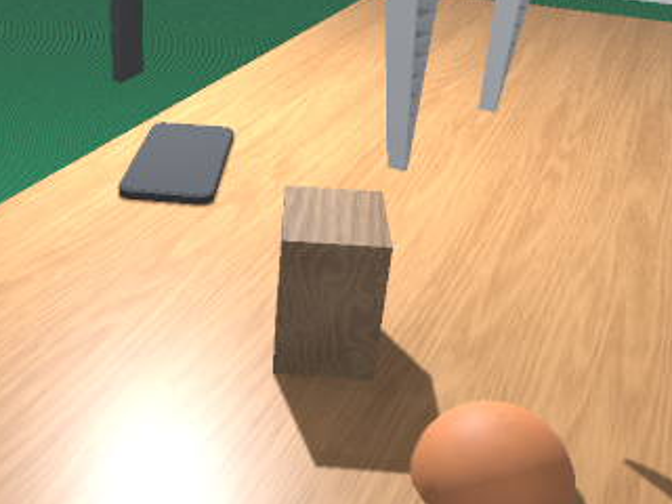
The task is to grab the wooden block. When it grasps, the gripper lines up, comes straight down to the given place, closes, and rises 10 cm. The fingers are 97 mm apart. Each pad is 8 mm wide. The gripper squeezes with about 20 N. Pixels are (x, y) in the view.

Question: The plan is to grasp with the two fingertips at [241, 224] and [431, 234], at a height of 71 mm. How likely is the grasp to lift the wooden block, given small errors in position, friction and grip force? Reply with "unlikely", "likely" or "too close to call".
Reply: likely
